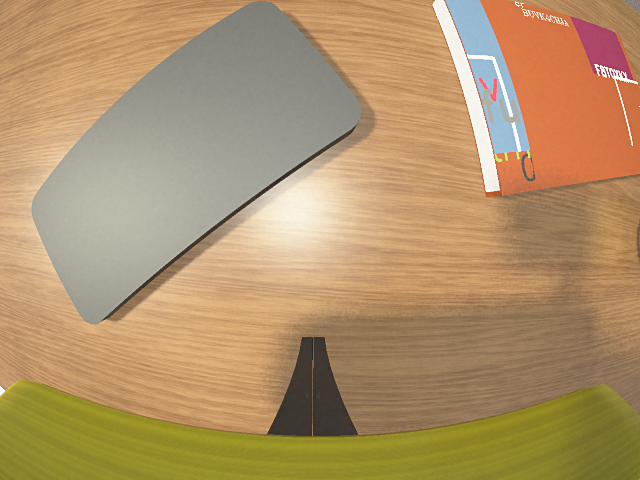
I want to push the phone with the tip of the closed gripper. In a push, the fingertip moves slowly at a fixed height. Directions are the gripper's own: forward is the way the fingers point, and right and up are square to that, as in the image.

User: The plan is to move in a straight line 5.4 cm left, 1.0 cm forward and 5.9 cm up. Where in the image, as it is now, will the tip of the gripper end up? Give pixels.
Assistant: (174, 186)

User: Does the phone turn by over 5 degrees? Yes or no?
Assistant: No

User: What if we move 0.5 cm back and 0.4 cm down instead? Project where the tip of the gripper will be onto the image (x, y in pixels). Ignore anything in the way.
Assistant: (313, 358)
